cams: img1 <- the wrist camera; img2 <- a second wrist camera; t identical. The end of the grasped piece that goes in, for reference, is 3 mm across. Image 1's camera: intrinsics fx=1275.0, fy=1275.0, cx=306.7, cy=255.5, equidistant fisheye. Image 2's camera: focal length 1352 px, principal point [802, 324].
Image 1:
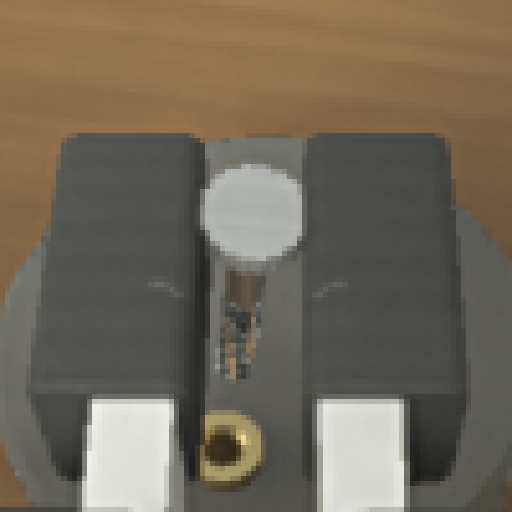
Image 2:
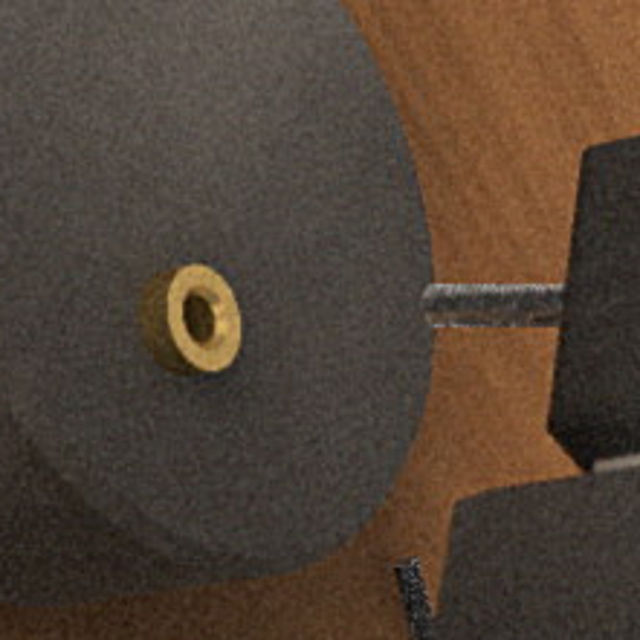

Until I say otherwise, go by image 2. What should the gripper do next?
Tilt the grasped piece's back end 10° up in the image, pivoting on its tip. Shift the grasped piece 2 mm up in the image and 1 mm closer to the camera. Then guide it straight in.
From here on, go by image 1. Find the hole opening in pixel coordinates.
[222, 445]
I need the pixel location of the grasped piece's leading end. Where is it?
[235, 365]
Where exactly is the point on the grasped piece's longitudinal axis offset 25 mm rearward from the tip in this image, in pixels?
[252, 223]
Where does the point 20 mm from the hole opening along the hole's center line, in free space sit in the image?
[209, 334]
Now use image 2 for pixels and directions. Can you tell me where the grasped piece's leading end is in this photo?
[431, 305]
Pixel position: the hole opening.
[205, 317]
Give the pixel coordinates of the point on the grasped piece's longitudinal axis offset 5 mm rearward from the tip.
[498, 305]
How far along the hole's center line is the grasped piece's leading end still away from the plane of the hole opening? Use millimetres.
17 mm
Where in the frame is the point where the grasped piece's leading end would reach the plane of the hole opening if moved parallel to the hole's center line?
[219, 346]
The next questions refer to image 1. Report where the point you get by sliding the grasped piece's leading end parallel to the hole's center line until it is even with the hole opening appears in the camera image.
[243, 456]
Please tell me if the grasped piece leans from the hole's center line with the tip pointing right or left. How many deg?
Left, 4°
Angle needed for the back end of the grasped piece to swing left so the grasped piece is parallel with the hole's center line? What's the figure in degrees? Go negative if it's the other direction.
4
